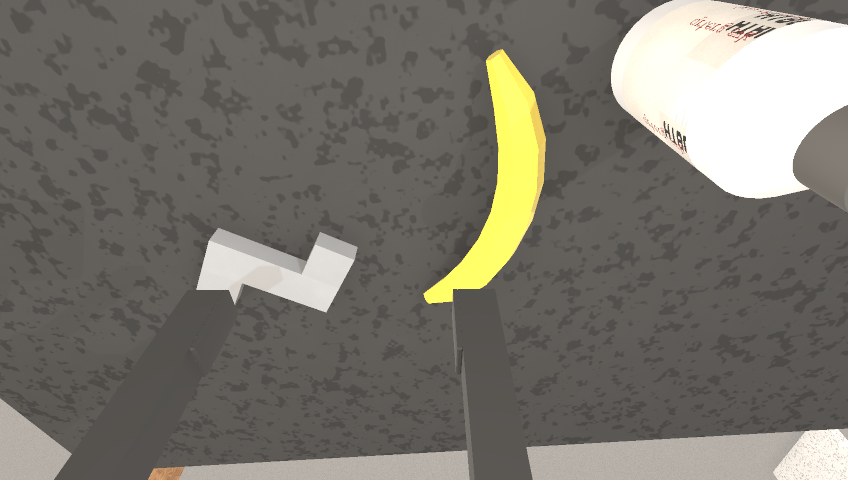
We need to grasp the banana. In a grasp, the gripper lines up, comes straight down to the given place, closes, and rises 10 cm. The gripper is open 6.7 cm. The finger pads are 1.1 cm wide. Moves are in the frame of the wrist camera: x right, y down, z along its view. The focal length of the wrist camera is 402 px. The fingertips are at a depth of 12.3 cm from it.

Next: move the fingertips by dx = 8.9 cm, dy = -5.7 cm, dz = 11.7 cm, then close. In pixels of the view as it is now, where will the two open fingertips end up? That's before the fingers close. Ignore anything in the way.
(475, 176) and (587, 175)

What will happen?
It's held firmly, and lifts cleanly.
